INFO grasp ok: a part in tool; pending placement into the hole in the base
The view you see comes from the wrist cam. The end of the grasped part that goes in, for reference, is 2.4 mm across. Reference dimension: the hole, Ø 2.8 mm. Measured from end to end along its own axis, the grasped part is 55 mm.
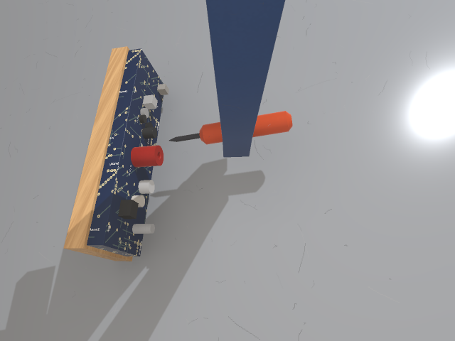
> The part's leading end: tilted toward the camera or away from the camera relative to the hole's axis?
toward

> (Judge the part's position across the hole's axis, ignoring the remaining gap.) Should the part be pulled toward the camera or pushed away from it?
pulled

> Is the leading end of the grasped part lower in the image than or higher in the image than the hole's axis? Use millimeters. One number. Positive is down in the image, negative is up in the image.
-6.4

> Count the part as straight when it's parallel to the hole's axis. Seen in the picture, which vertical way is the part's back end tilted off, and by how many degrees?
Up, 4°

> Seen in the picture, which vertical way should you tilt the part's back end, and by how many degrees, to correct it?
Down, 4°
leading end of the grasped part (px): (169, 140)
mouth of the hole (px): (159, 155)
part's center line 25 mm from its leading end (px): (222, 131)
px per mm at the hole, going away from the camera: 1.0
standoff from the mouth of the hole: 4.4 mm
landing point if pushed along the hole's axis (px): (160, 141)
